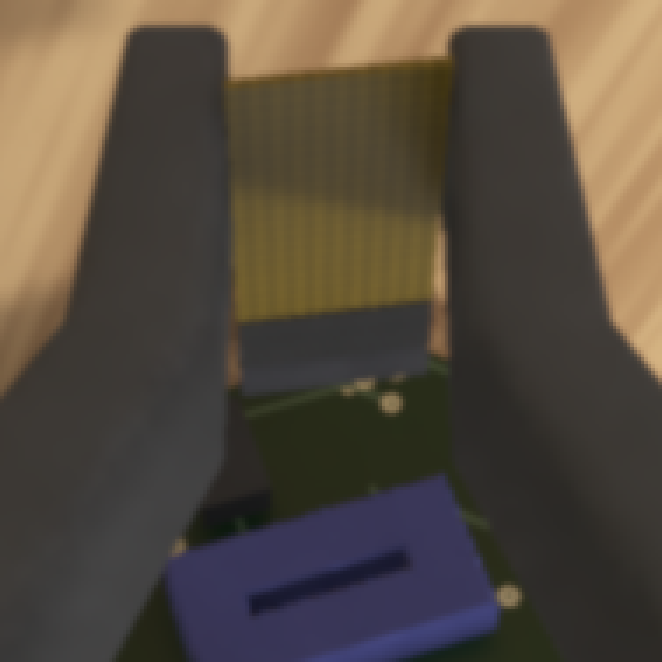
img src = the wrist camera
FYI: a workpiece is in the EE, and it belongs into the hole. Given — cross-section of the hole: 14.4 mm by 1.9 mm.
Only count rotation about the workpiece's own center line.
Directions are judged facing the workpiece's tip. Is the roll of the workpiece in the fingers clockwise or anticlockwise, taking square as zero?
Clockwise

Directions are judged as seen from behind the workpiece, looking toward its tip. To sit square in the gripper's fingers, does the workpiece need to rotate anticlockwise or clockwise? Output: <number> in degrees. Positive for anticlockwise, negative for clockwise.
-8

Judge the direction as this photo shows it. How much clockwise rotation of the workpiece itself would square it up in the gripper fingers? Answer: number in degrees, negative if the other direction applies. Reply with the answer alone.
+8

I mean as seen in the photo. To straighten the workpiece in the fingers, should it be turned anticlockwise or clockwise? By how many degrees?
Clockwise, 8°
